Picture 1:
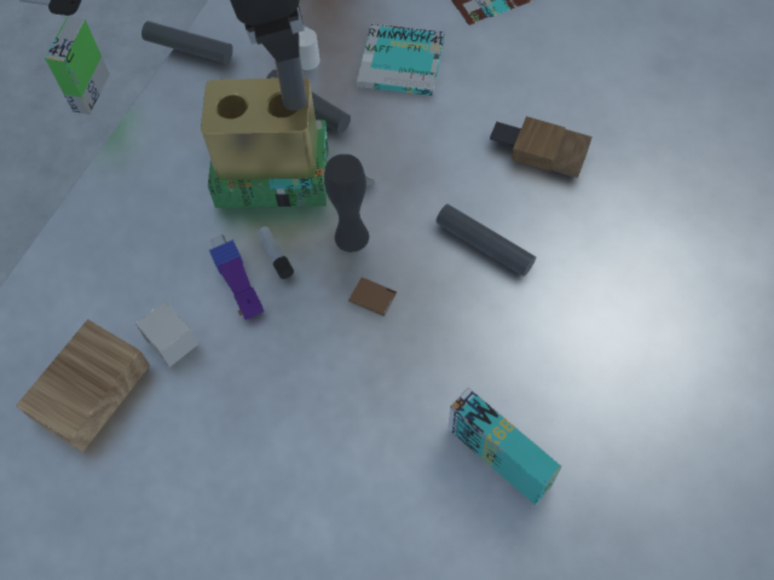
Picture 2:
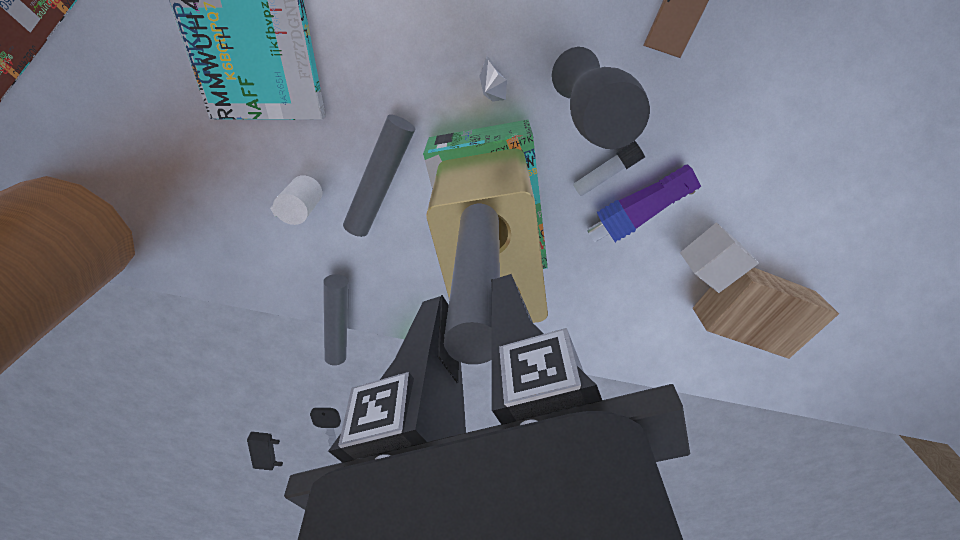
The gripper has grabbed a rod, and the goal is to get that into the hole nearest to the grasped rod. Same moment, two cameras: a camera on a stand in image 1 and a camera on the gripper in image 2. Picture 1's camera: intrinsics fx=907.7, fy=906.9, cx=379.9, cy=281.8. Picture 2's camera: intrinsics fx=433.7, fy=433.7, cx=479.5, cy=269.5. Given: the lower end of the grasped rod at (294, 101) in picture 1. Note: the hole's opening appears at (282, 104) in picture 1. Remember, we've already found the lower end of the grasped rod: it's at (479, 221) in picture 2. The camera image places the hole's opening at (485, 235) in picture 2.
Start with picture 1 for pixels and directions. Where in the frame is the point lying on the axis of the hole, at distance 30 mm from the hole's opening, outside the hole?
(277, 76)
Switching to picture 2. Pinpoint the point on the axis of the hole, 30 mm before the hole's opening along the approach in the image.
(485, 271)
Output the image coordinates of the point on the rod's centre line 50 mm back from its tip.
(475, 286)
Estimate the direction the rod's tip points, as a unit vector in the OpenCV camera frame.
[0.03, -0.56, 0.83]
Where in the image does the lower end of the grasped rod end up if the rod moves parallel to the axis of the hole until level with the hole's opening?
(479, 218)
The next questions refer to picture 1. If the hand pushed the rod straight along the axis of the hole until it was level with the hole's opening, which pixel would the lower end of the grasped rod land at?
(295, 103)
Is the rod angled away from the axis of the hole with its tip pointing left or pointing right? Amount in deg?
Left, 0.4°
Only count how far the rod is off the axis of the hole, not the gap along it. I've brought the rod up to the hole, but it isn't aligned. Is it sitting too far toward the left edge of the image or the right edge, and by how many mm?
The right edge, 8.9 mm
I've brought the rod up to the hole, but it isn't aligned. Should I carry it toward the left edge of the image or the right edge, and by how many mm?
The left edge, 8.9 mm
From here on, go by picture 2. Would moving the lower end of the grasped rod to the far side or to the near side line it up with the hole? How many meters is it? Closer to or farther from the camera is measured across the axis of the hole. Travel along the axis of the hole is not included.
Far side, 0.0085 m
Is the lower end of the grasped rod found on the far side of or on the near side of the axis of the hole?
Near side
